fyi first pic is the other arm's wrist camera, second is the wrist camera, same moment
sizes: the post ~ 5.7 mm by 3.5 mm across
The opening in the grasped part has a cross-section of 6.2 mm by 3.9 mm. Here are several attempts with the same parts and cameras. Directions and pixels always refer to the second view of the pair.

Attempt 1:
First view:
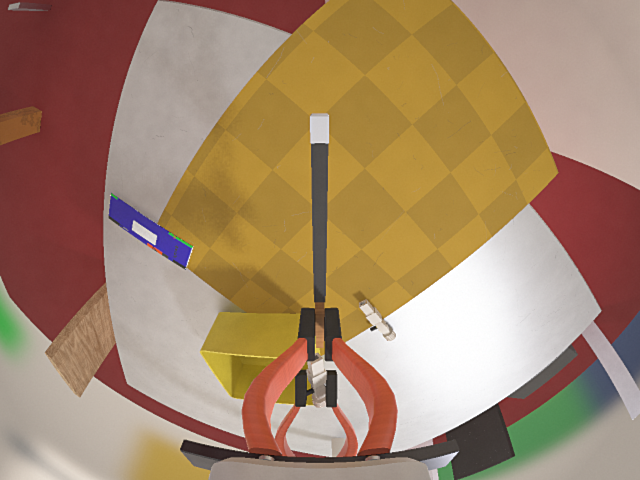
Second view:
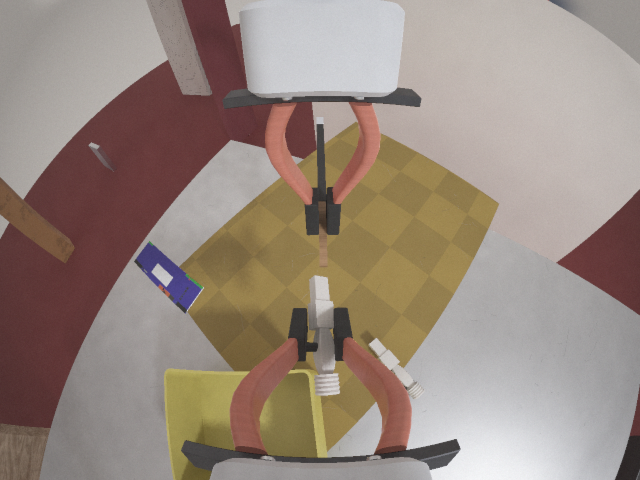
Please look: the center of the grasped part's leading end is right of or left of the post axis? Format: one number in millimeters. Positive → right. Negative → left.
-3.9
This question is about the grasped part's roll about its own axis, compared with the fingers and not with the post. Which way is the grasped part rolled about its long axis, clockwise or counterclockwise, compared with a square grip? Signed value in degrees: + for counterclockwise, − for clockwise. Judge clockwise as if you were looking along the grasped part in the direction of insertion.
-30
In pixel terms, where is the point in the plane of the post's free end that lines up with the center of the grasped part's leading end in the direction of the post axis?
[318, 264]
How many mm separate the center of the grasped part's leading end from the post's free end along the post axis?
9.9 mm

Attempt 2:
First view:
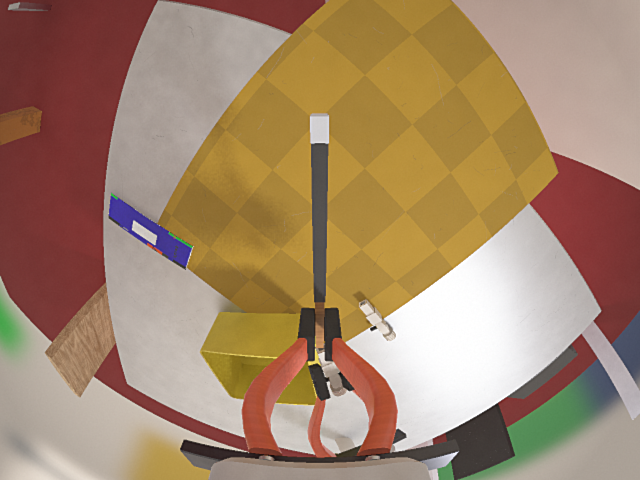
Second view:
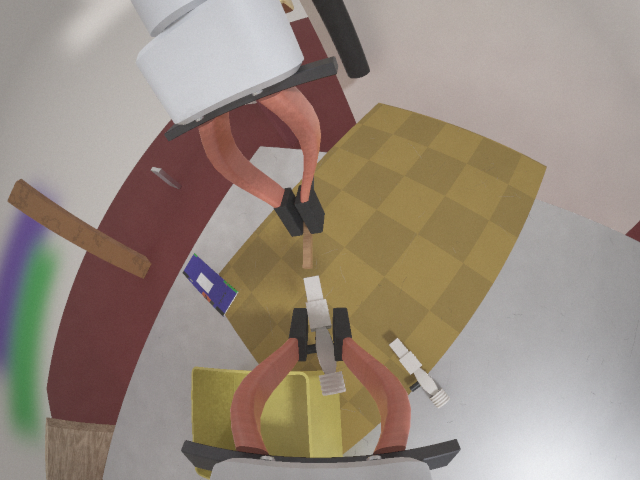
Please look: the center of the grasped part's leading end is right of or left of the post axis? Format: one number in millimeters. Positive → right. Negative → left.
+2.7
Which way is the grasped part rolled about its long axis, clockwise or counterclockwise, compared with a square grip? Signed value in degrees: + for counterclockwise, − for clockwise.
+1
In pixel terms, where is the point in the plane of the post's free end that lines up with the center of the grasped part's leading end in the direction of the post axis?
[311, 268]
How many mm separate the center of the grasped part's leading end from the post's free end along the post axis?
7.1 mm

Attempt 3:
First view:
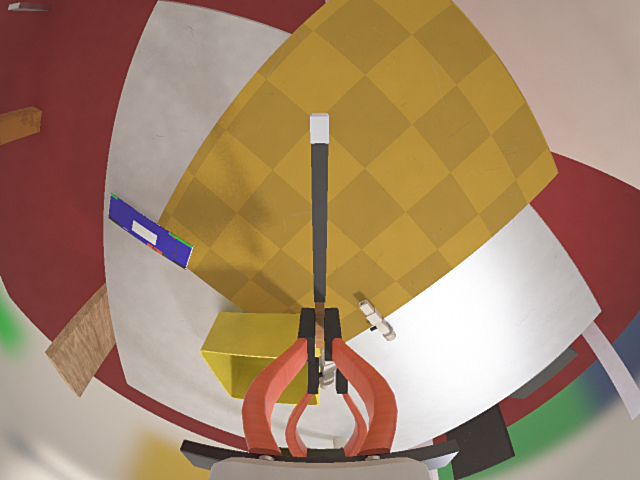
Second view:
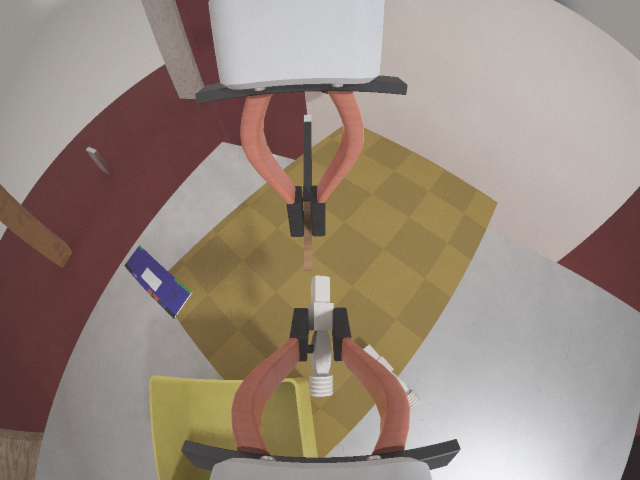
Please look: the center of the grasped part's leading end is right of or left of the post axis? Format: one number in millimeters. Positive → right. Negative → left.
+7.9
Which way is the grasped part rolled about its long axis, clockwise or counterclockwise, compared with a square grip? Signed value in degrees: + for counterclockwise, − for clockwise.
-22
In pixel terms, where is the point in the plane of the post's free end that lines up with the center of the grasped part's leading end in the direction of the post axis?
[320, 270]
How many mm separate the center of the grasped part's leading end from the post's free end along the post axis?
5.0 mm
